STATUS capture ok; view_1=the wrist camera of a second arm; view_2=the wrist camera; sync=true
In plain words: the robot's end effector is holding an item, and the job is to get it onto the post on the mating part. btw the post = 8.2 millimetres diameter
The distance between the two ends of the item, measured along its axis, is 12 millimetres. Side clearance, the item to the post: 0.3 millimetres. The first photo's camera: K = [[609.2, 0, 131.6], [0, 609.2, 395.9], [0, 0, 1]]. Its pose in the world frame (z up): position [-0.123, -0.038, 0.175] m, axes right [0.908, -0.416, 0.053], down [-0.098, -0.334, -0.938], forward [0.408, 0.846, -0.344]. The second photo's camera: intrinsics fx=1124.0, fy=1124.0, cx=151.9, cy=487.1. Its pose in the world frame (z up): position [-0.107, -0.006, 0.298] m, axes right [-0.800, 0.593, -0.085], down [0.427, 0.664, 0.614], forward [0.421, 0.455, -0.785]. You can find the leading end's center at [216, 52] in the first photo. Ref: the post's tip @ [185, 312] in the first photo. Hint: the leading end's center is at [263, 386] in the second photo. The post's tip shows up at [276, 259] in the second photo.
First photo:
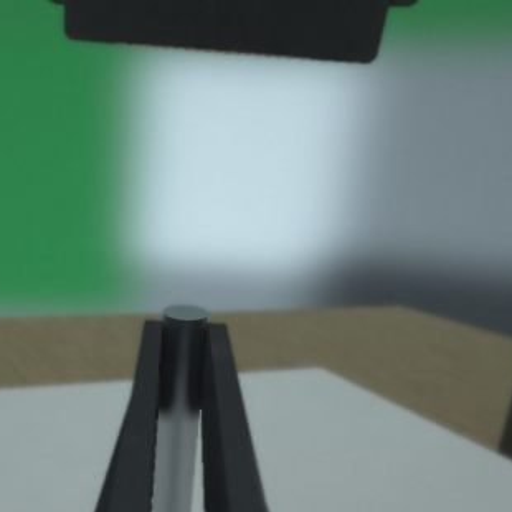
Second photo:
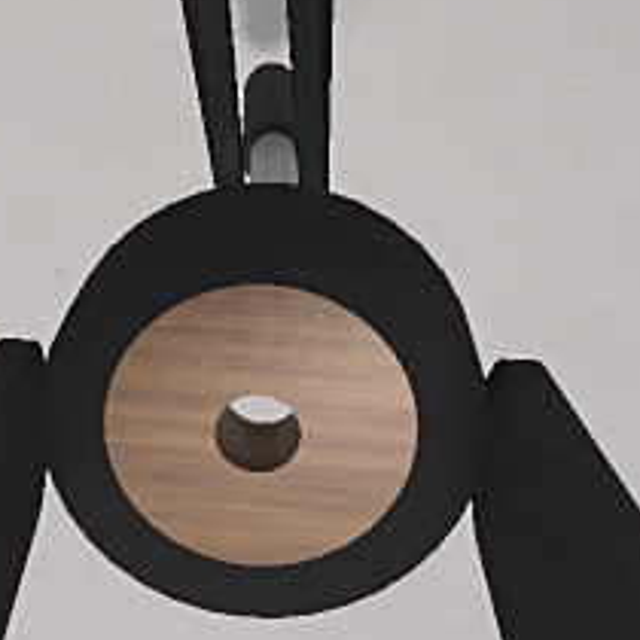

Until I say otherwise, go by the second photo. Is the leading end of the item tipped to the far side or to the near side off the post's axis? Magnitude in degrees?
far side, 1°
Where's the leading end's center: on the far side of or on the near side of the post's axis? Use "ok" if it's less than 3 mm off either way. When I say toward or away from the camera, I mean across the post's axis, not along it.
ok
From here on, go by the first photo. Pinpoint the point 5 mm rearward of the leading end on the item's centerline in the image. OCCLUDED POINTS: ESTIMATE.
[221, 12]
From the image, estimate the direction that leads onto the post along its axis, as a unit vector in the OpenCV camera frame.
[-0.03, 0.89, 0.46]
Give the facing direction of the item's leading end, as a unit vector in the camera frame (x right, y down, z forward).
[-0.07, 0.87, 0.49]
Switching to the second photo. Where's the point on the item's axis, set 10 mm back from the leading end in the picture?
[258, 426]
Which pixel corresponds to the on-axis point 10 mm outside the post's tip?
[277, 284]
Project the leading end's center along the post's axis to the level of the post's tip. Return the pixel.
[263, 264]
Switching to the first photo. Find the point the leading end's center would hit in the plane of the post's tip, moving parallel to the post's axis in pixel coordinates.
[196, 311]
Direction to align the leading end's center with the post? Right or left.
left
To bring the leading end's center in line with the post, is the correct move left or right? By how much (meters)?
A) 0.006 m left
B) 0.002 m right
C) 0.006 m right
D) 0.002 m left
D
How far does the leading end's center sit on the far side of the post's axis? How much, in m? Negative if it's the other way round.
+0.001
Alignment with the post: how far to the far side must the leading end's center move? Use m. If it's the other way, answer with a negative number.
-0.001
